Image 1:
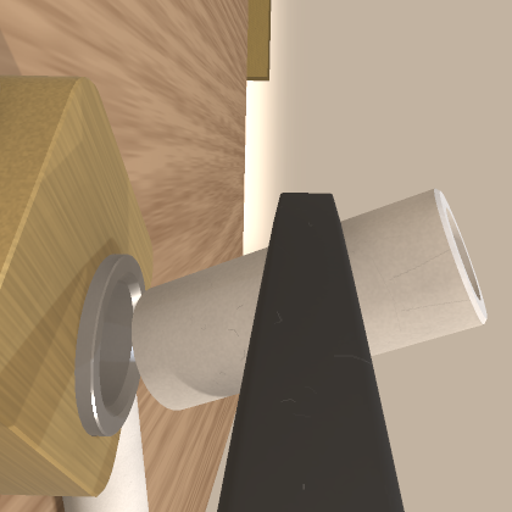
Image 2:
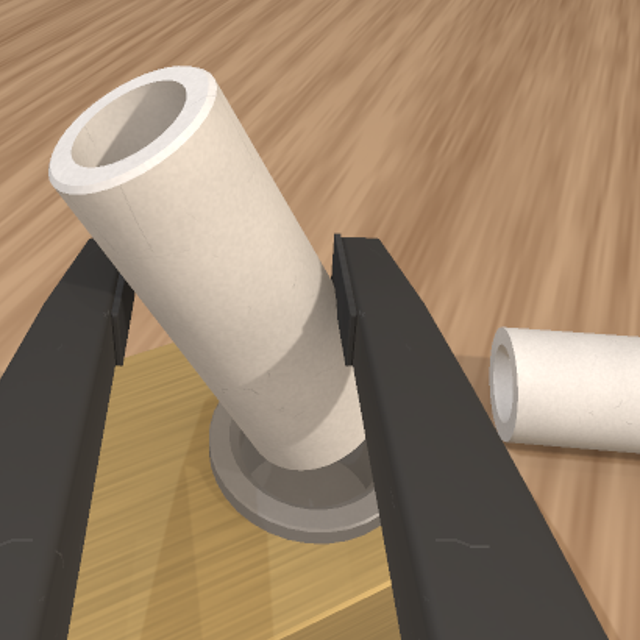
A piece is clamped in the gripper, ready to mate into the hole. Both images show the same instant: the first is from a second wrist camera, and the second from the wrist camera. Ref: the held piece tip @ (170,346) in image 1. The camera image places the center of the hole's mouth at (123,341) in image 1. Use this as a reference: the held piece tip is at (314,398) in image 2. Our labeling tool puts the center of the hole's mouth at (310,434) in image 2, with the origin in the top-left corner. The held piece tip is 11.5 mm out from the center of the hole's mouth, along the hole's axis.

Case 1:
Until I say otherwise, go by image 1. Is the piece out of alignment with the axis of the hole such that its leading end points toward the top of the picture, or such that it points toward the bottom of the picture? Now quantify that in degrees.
down, 16 degrees
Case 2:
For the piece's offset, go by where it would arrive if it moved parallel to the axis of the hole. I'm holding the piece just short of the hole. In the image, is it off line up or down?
down
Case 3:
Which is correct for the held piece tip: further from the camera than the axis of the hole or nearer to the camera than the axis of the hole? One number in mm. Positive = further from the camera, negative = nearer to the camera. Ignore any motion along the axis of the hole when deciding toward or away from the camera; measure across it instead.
-1
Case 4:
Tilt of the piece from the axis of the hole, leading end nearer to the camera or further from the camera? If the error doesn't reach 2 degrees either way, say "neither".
further
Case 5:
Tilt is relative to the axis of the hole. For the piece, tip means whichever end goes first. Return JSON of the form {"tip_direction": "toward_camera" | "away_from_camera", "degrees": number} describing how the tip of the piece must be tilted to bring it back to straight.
{"tip_direction": "toward_camera", "degrees": 21}
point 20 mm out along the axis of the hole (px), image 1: (206,343)
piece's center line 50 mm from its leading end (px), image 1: (362,285)
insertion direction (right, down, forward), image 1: [-1.00, -0.02, 0.01]
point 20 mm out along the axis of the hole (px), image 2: (315,363)
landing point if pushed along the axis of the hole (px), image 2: (311,438)
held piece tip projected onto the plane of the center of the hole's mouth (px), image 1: (122,345)
